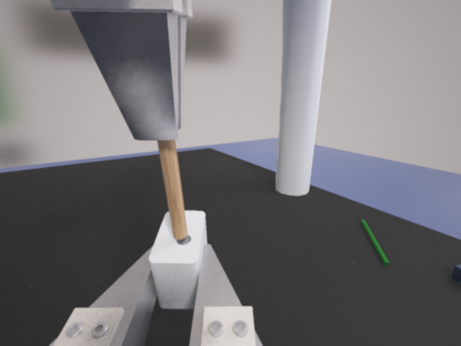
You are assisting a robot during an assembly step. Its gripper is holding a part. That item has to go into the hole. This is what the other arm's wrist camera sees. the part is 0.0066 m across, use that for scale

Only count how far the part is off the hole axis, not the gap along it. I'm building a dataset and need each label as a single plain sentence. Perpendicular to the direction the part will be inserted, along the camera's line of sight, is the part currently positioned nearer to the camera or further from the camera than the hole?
It is positioned further from the camera.
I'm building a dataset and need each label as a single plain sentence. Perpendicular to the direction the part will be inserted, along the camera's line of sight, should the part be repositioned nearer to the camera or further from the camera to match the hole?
It should be repositioned nearer to the camera.
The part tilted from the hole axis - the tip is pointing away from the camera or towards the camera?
Towards
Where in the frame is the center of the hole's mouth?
(183, 239)
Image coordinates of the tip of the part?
(180, 235)
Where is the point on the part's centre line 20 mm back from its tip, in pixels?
(175, 199)
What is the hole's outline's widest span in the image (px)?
15
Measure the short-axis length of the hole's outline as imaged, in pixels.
11
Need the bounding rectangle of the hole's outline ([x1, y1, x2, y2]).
[176, 234, 191, 245]
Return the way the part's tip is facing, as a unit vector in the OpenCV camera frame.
[0.02, 0.88, 0.47]
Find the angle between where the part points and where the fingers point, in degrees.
3.3
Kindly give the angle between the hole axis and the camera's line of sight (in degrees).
46.4
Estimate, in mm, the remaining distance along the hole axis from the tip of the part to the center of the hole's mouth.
1.0 mm
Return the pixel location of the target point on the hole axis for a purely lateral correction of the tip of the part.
(183, 237)
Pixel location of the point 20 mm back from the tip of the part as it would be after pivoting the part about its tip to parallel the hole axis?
(175, 200)
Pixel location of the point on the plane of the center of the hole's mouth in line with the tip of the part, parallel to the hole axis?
(180, 237)
